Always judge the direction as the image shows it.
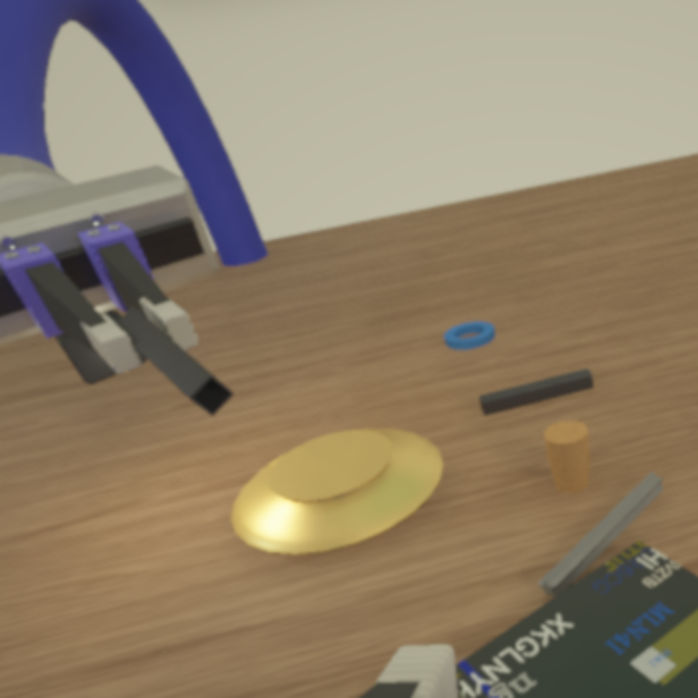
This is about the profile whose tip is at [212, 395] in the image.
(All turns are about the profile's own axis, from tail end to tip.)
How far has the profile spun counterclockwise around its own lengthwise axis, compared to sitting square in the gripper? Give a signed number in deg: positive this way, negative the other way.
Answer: 26

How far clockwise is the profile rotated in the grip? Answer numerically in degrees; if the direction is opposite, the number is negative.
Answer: -26
